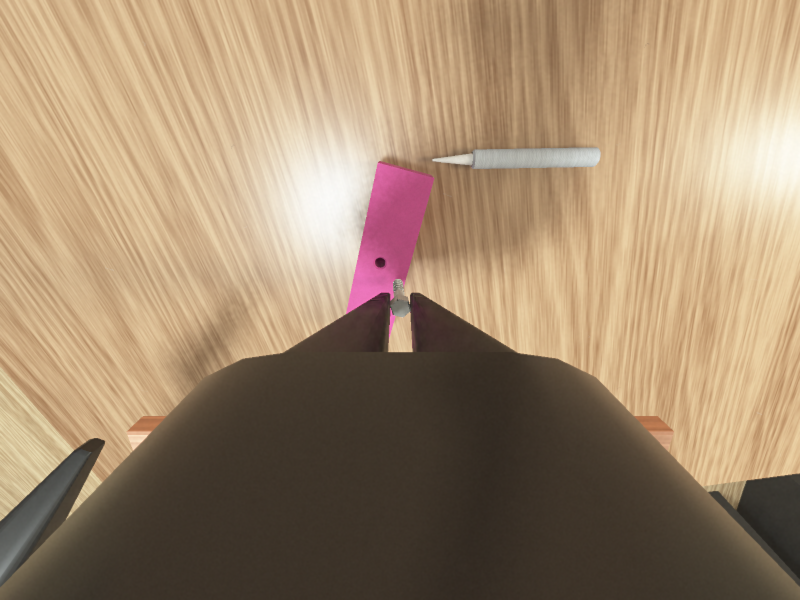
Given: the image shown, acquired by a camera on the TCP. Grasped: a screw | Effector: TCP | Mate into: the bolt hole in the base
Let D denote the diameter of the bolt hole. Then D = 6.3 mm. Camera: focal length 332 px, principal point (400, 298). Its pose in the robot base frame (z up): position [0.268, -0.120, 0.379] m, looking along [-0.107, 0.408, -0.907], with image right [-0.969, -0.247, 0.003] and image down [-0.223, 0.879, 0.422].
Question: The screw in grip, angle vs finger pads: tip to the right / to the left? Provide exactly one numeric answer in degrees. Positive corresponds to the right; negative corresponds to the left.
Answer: -3

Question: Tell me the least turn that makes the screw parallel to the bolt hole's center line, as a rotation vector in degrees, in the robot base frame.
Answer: [-1, 3, 0]

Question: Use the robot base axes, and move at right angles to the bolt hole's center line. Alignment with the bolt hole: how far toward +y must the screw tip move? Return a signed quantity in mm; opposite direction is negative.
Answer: -7.4

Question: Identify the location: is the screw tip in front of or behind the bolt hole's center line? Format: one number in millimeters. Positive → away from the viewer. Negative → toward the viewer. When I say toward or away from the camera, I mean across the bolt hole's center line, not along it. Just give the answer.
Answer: 9.3

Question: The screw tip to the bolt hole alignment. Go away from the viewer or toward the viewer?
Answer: Toward

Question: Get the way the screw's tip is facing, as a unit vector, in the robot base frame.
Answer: [0.05, 0.01, -1.00]

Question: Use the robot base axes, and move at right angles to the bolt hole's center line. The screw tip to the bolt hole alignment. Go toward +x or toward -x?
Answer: +x
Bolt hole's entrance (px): (380, 263)
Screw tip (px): (397, 283)
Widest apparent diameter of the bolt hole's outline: 11 px
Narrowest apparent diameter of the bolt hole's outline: 10 px
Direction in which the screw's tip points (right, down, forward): [-0.05, -0.42, 0.91]
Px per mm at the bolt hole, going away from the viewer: 1.6
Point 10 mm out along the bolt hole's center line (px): (379, 269)
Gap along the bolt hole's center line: 5.9 mm
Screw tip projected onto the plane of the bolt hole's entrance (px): (397, 279)
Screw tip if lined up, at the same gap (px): (379, 266)
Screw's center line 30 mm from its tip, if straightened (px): (397, 306)
